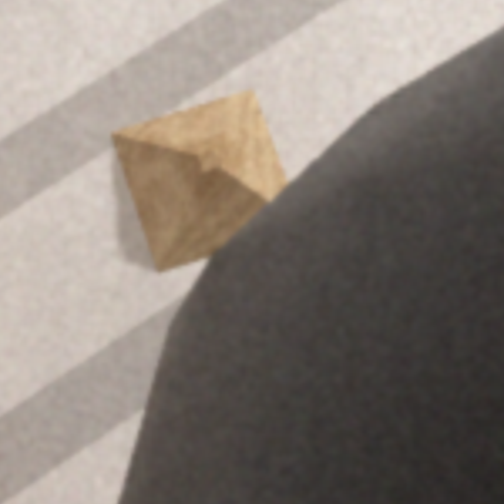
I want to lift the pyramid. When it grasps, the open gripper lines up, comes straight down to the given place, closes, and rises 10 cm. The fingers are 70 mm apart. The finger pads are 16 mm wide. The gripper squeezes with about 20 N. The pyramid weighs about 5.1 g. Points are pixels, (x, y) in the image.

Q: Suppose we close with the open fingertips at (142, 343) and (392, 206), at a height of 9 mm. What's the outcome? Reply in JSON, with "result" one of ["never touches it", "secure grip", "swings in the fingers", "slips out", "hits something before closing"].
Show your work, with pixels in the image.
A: Way in: clear.
Between the pads: nothing. They close 8 mm short of it.
Answer: {"result": "never touches it"}
